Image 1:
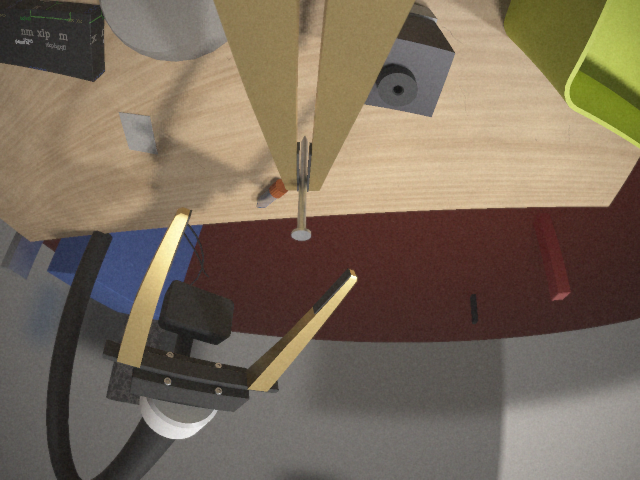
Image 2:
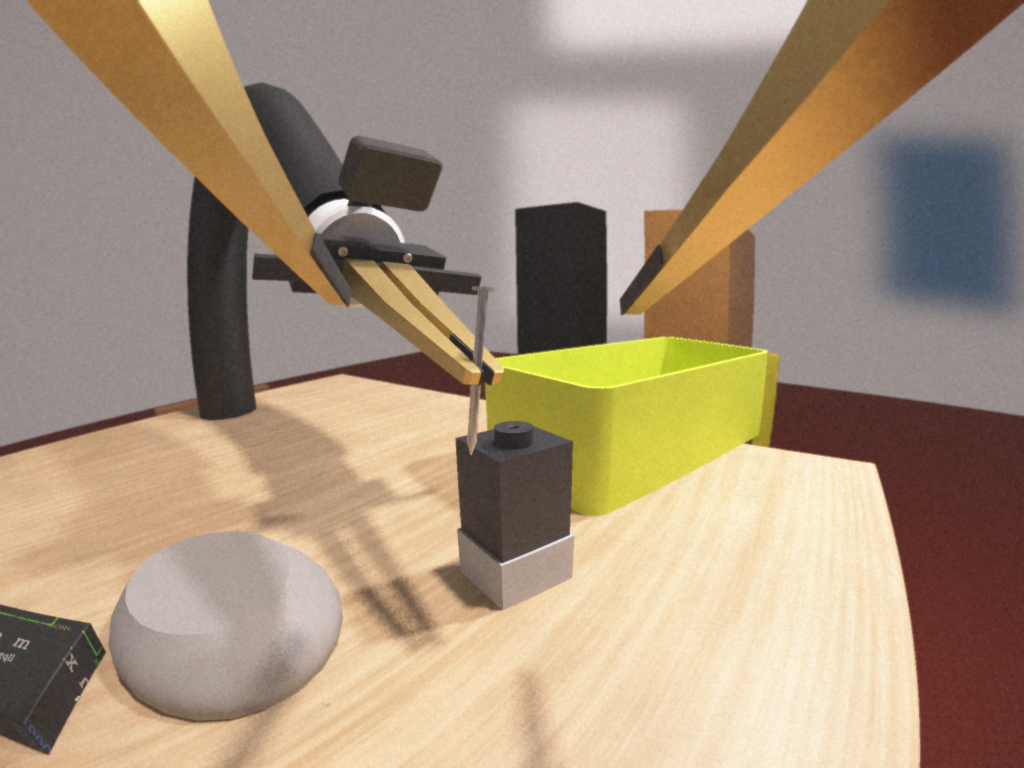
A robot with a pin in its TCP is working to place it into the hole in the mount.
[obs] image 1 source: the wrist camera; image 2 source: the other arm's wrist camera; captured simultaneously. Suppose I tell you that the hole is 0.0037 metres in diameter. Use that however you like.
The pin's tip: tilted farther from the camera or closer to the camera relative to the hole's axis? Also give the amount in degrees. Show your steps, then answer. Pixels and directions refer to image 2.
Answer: If it were straight, the pin would be seen about 69° from end-on
It's seen about 72° from end-on
Its back end leans 72 - 69 = 3° farther from the camera, so its tip points closer to the camera
Answer: 3° closer

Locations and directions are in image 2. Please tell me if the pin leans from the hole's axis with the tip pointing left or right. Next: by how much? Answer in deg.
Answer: 6° left

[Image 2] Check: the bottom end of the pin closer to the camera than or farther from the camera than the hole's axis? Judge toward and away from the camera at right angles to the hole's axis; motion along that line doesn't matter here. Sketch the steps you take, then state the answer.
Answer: Image 2: tip at [470, 454], hole at [513, 426]
Image 1: tip at [304, 135], hole at [397, 90]
Let g be the gap along the axis, d the offset away from image 2's camera, and s the offset to the right in image 2
s ≈ -14.9 mm
In image 2 it looks -8.4 mm out along the axis: 0.95 g + 0.31 d + 0.01 s = -8.4
In image 1 it looks -41.8 mm across the axis (right is positive): 0.8 d + 0.6 s = -41.8
Solving: g = 4.7 mm, d = -41.1 mm
Answer: closer
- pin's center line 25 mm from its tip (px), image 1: [303, 177]
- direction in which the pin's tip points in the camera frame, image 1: [-0.01, -0.86, 0.50]
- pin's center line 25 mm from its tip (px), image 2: [476, 373]
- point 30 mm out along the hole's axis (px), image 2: [512, 351]
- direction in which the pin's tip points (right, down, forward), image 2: [-0.08, 0.99, 0.15]
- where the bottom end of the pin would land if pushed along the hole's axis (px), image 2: [471, 468]
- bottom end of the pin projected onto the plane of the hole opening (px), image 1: [306, 129]
